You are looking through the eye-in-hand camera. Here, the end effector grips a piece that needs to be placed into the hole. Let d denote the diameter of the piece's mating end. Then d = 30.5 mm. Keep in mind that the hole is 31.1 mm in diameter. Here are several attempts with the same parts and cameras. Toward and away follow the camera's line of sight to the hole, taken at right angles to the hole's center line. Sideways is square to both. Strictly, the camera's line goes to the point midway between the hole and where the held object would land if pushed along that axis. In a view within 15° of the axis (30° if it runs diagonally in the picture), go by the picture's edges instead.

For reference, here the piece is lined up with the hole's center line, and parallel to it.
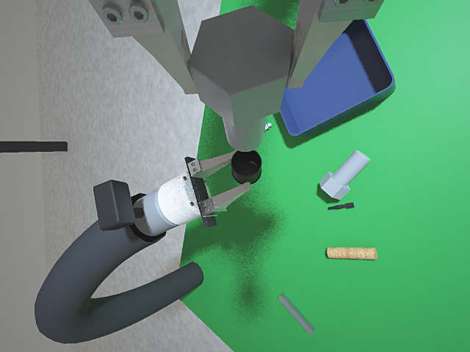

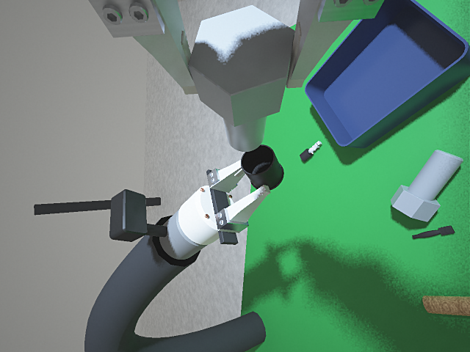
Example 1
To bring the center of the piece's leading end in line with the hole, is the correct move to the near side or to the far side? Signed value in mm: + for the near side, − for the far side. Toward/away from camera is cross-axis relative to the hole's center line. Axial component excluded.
+2
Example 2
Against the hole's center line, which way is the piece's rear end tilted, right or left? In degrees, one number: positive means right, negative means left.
+12
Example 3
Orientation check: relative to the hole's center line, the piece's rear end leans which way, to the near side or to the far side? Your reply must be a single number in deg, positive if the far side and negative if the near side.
-20
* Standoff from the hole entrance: 34 mm

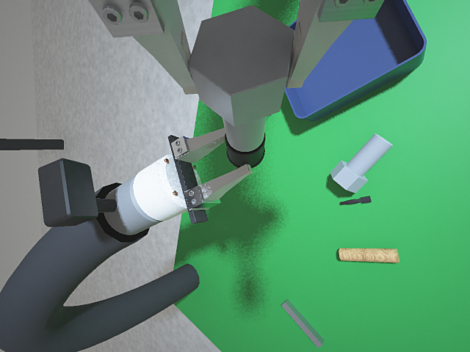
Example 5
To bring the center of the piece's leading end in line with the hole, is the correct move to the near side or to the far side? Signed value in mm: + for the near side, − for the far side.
0
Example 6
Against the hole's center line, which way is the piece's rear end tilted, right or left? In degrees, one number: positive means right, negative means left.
0
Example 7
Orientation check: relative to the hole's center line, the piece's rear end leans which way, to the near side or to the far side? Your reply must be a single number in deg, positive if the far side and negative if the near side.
0
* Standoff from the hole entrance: 1 mm

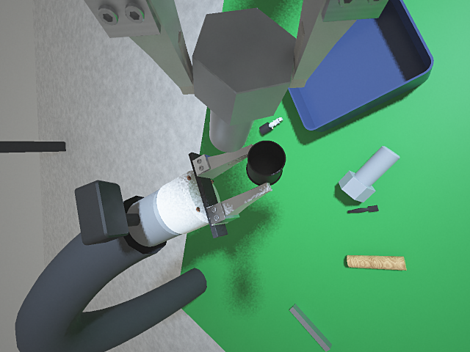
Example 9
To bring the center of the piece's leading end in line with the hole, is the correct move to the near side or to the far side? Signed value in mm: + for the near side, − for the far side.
+12
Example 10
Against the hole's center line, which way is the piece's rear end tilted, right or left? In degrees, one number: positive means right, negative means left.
+11
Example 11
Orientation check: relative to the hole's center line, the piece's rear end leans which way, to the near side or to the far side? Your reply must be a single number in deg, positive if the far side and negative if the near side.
+1
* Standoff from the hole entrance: 20 mm
